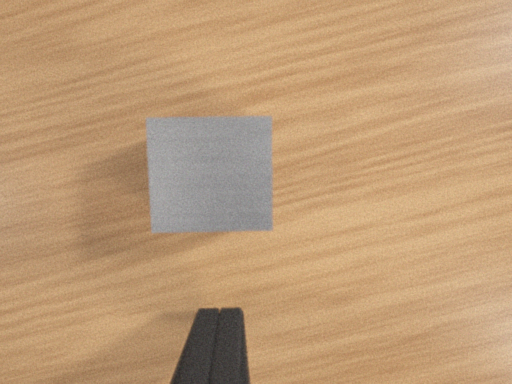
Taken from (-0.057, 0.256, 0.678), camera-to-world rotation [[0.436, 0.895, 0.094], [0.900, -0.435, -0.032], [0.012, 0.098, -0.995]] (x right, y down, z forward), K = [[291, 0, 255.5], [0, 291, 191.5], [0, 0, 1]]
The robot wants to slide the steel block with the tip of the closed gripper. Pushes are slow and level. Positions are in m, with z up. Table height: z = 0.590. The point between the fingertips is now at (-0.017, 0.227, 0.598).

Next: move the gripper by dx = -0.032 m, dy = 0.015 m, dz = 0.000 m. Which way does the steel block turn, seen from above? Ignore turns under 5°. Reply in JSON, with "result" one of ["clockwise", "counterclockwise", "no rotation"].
{"result": "no rotation"}

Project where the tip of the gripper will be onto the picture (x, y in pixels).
(217, 209)

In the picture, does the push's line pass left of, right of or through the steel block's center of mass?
Through it

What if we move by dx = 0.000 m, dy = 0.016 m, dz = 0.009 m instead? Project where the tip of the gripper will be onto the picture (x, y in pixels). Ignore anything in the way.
(274, 323)

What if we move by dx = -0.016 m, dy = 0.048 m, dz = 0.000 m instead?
(349, 209)
